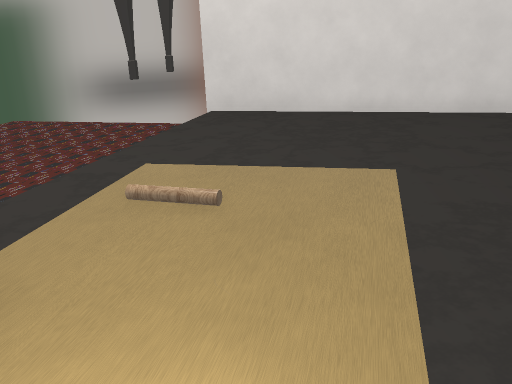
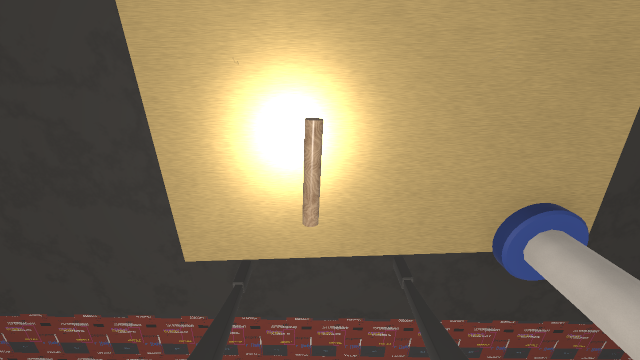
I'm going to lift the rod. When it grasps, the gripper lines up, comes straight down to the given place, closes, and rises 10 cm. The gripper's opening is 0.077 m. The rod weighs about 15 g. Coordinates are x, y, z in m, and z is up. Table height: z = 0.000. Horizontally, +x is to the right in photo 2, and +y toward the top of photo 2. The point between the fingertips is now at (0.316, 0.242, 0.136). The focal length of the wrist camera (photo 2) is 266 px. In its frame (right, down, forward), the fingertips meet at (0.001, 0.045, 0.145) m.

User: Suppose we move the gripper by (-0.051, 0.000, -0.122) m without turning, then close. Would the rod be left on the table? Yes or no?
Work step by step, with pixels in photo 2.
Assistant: Open fingertips: (228, 182) and (307, 180)
Their height above the table: 0.014 m
Way in: a finger hits the rod at (311, 178).
Answer: Yes

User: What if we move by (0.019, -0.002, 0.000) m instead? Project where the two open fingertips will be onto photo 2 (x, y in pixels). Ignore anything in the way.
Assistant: (287, 268) and (428, 264)

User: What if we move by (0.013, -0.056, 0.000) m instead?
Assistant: (281, 338) and (405, 335)

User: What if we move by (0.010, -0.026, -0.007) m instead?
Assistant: (275, 292) and (402, 288)
